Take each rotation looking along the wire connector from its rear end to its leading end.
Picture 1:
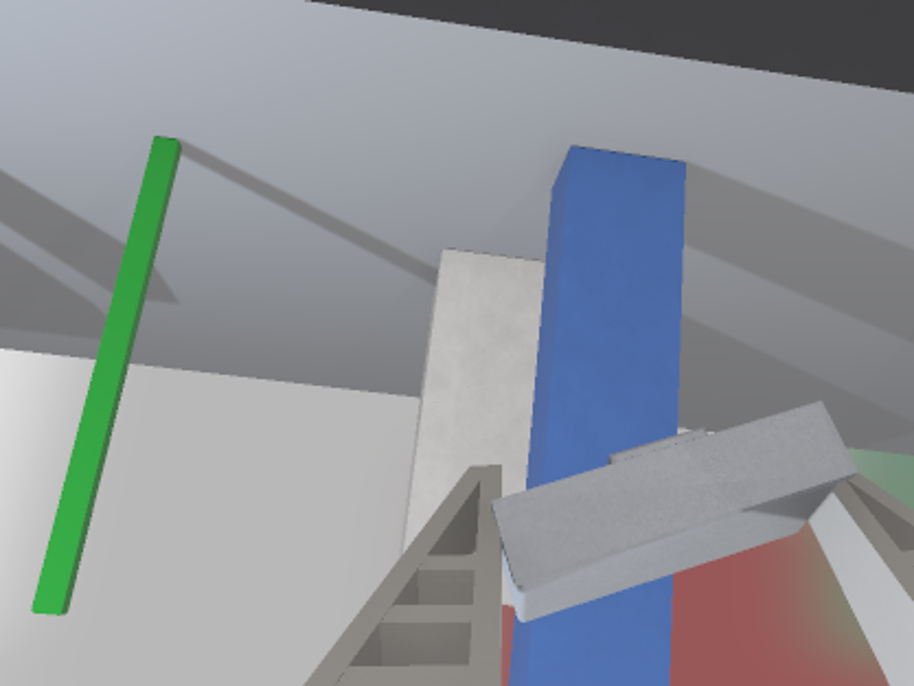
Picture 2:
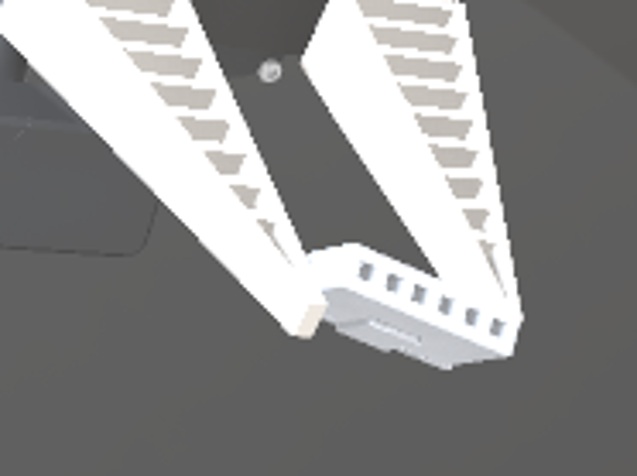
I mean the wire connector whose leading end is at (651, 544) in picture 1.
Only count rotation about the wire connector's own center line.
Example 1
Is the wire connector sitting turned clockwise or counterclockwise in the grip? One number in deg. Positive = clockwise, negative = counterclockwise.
-16.5
